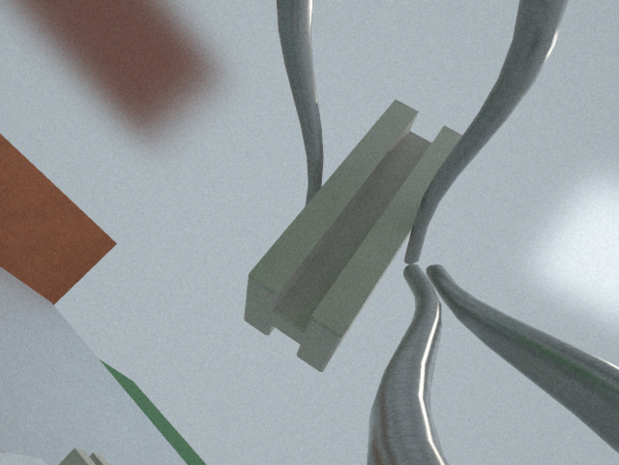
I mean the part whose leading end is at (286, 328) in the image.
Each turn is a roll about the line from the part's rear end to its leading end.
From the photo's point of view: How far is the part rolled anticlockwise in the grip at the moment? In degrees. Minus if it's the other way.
-17

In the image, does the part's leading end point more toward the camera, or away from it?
toward

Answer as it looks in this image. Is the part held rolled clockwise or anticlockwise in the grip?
clockwise

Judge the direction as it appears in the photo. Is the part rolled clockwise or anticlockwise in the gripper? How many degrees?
clockwise, 17°

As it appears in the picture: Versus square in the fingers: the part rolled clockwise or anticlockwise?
clockwise
